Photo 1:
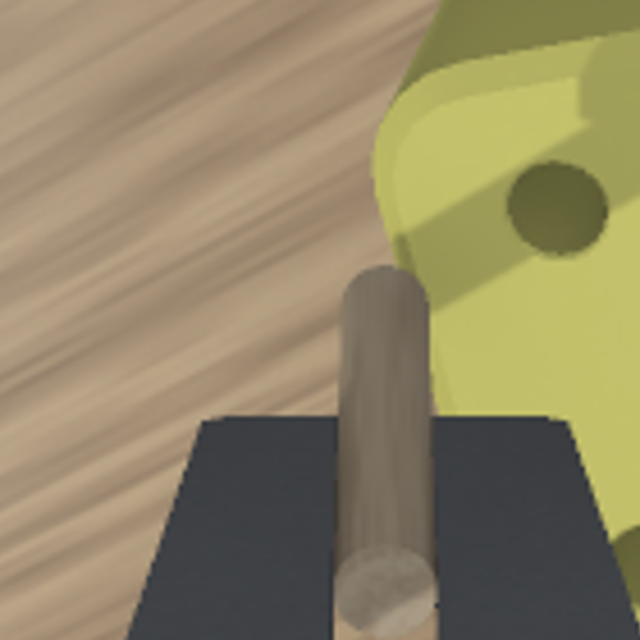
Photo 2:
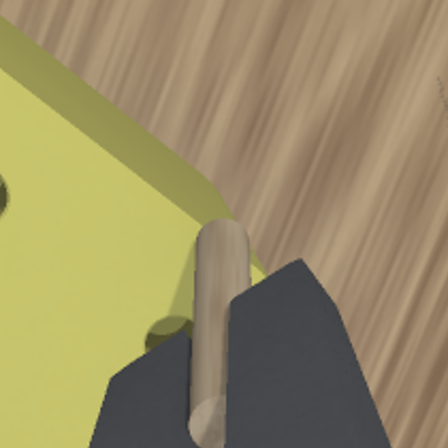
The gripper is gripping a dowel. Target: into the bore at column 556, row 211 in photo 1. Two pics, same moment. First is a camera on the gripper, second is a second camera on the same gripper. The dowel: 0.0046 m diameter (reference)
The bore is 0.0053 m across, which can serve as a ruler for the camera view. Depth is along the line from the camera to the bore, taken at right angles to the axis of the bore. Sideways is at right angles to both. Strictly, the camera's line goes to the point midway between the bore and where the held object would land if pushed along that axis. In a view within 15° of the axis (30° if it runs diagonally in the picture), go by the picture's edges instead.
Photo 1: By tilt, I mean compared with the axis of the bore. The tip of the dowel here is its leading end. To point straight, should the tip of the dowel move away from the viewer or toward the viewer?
toward
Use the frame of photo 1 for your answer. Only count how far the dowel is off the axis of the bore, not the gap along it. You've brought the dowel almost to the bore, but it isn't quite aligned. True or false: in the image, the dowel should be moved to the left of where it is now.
False
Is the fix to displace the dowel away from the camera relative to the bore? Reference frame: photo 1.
No
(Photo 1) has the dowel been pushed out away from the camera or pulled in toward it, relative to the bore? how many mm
pushed out away from the camera, 8 mm
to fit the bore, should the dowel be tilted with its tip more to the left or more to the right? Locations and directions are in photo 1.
right
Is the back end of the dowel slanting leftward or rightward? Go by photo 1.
It slants rightward.
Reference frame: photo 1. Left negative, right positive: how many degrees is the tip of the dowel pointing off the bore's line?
-10°
